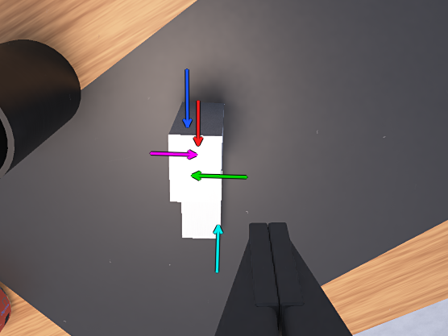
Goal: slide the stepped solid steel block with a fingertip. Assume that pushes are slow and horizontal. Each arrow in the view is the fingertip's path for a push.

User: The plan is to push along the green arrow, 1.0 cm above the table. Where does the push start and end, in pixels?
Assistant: From (246, 177) to (193, 175)

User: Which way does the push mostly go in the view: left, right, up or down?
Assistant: left

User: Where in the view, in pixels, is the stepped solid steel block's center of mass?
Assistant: (200, 161)

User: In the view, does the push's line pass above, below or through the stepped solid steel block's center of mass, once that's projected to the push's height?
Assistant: Below it

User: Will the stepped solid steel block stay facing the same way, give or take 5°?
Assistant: No.
